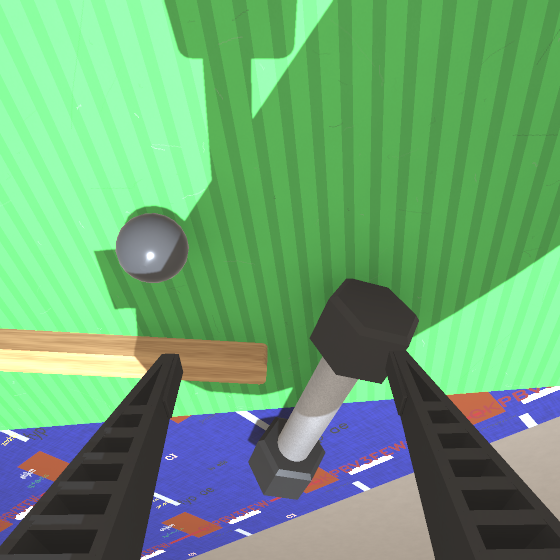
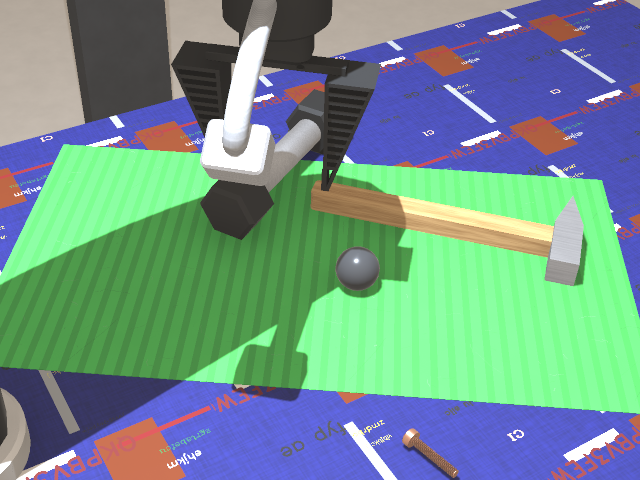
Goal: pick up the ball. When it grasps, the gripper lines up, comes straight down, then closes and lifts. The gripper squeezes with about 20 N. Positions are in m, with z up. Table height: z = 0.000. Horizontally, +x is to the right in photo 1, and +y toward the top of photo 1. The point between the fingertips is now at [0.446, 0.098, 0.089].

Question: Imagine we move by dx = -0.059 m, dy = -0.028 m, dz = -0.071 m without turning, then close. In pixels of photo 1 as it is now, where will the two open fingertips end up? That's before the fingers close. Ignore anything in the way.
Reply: [100, 292] and [227, 290]

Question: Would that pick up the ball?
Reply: No
